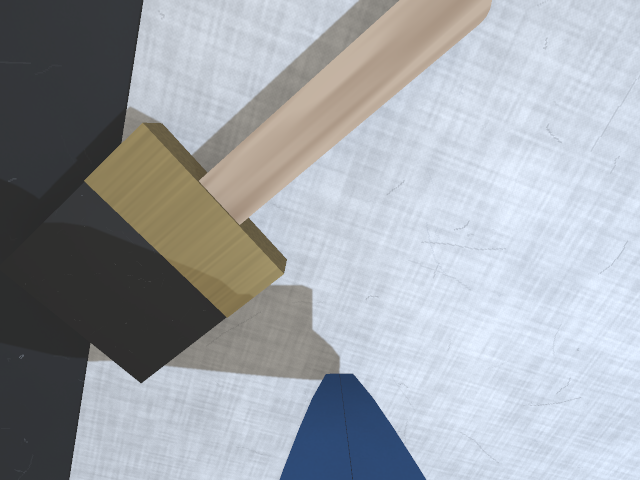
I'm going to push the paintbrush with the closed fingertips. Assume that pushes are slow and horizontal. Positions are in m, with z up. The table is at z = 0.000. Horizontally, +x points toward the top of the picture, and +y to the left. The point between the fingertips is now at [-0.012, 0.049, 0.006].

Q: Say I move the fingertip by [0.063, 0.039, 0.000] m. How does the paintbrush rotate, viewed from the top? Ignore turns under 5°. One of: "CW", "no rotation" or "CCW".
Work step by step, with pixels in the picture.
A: The push goes from [338, 382] to [226, 232].
In the picture, it goes mostly up.
The center of mass is at [207, 214].
The push's line passes through the center of mass.
Pushing up, through the center of mass, slides it with almost no turn.
Answer: no rotation

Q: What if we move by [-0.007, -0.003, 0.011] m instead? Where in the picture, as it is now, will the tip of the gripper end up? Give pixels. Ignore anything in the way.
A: [349, 419]

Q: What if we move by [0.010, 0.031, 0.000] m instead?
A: [261, 362]

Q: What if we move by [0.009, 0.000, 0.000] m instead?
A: [339, 363]

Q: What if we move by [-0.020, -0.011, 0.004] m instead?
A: [366, 429]

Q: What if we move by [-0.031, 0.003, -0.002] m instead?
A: [330, 438]
